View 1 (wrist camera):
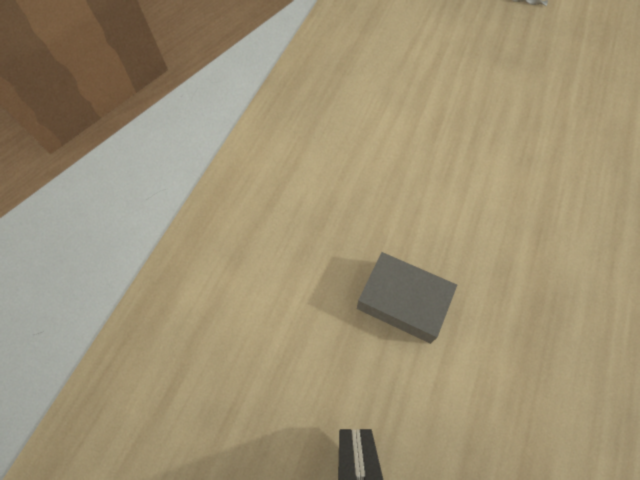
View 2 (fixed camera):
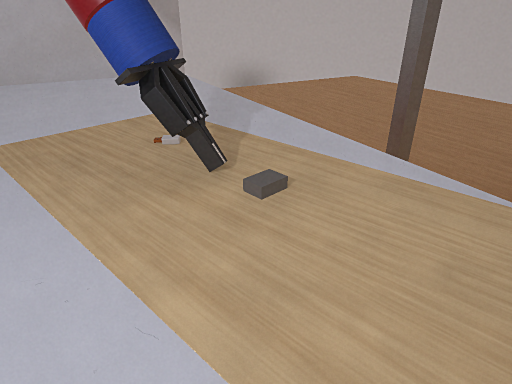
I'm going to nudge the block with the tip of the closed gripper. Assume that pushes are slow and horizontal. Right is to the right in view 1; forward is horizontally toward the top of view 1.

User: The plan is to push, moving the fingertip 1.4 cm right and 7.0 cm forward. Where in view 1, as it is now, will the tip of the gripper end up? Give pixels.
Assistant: (379, 291)

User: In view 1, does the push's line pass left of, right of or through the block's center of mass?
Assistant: Left of it

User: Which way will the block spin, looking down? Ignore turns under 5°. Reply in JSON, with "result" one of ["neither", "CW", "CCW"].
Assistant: {"result": "CW"}

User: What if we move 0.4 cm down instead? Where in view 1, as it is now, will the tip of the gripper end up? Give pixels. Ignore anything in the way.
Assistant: (355, 452)
